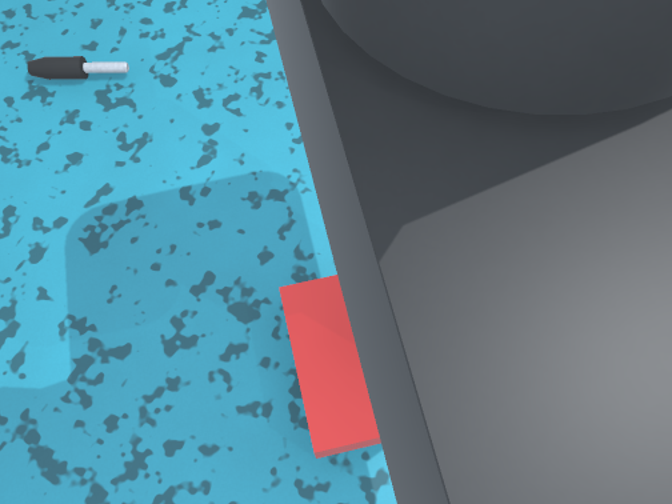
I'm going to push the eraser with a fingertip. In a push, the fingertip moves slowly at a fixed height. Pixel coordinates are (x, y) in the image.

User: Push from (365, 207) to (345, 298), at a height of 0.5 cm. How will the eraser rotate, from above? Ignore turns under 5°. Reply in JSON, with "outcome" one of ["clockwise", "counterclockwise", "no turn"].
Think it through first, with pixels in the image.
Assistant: In the image, it goes mostly down.
The center of mass is at (330, 363).
The push's line passes through the center of mass.
Pushing down, through the center of mass, slides it with almost no turn.
Answer: {"outcome": "no turn"}
